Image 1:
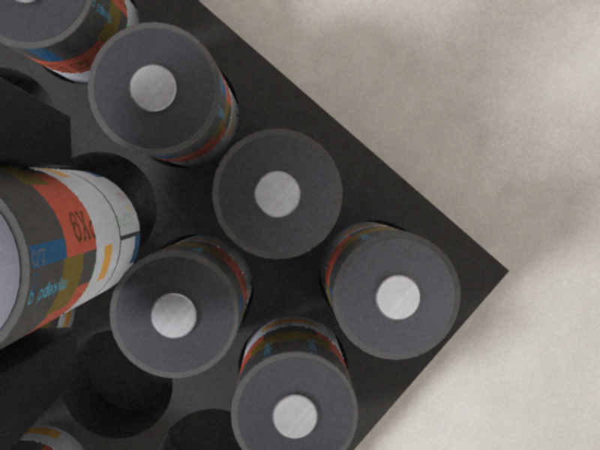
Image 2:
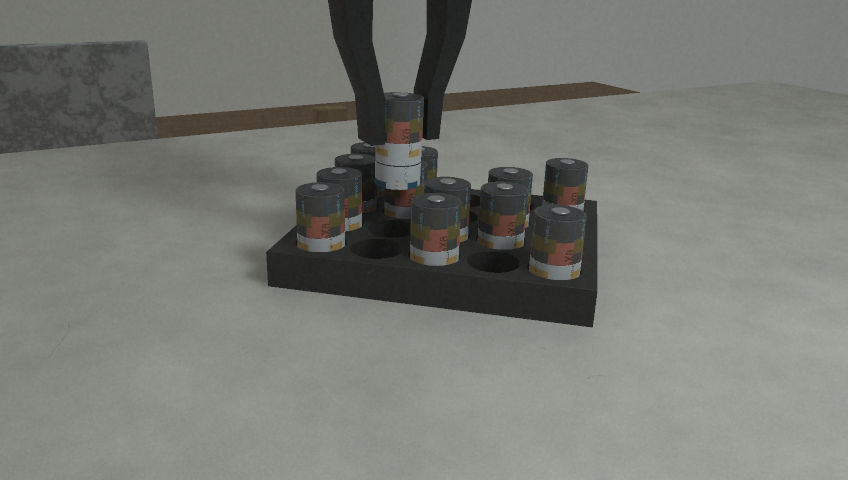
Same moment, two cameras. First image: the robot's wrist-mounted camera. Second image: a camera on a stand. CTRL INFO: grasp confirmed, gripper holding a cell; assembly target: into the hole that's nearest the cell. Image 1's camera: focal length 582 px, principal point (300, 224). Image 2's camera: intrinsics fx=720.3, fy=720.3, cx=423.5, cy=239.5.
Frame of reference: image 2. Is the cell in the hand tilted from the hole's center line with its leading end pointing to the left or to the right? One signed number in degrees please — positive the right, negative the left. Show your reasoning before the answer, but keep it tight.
Leading end at (397, 183)
50 mm back along its center line: (400, 96)
If it were straight, that would be at (398, 96)
The difference has a component of 2.0 px to the right
At about 1.82 px/mm, that's 2.0 / 1.82 = 1.1 mm
Its rear end leans asin(1.1 / 50) = 1° that way, so its leading end points to the left
Answer: -1
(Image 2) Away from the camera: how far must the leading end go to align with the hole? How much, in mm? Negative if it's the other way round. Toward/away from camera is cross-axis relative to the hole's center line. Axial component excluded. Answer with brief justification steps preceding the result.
Image 2: leading end at (397, 183), hole at (392, 228)
Image 1: leading end at (77, 233), hole at (100, 208)
Let g be the gap along the axis, d the offset away from image 2's camera, and s the offset to the right in image 2
s ≈ 2.6 mm
In image 2 it looks 26.0 mm out along the axis: 0.93 g + 0.36 d = 26.0
In image 1 it looks 4.9 mm out along the axis: 0.3 g - 0.82 d + 0.48 s = 4.9
Solving: g = 26.0 mm, d = 5.1 mm
Answer: -5.1
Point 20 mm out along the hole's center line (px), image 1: (70, 210)
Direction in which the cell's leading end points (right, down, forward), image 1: [-0.01, -0.07, 1.00]
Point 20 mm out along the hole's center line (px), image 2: (392, 195)
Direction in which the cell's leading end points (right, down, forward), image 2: [-0.05, 0.93, 0.38]
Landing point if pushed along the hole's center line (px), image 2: (396, 225)
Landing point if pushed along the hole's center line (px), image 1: (114, 226)
